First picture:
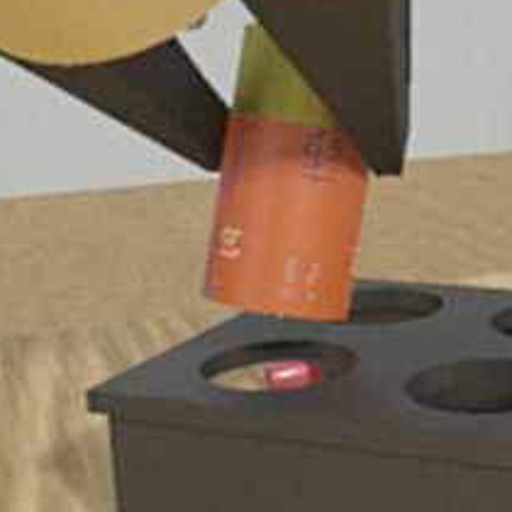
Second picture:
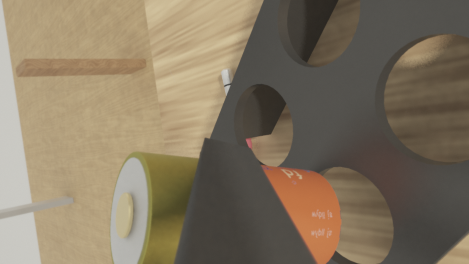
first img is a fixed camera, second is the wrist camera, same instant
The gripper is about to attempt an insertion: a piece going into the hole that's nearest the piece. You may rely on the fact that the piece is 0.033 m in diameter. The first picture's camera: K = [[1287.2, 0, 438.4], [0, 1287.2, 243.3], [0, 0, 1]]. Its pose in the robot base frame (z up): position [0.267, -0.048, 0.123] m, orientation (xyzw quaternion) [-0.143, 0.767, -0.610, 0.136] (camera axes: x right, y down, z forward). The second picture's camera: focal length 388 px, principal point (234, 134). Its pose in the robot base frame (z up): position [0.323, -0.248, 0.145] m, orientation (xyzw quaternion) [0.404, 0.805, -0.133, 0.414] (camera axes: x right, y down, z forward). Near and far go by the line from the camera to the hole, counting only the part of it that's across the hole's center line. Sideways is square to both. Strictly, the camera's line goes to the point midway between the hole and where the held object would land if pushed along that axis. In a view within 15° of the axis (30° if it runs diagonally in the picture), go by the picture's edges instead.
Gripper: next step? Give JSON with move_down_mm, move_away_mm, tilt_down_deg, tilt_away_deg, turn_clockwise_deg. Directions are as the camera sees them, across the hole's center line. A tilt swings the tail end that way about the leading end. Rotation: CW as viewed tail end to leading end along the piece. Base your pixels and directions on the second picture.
{"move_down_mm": 4.6, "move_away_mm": -7.2, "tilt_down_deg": 16, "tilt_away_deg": 0, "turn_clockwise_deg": 0}
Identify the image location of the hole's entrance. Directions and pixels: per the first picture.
(279, 363)
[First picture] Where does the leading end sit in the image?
(273, 307)
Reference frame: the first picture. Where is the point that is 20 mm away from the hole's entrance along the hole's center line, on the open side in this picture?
(273, 274)
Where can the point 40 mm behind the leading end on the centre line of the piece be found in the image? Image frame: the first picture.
(303, 130)
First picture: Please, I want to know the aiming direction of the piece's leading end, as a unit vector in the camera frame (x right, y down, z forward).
[-0.17, 0.99, 0.03]
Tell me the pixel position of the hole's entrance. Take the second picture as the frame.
(344, 218)
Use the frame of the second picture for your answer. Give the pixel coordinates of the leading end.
(304, 218)
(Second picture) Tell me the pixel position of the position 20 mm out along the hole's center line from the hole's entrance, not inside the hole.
(305, 234)
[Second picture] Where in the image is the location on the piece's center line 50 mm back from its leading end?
(166, 216)
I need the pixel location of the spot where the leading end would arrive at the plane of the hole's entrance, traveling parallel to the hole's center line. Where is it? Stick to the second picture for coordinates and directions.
(324, 211)
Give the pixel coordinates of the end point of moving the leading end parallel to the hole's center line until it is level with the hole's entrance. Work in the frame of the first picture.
(276, 351)
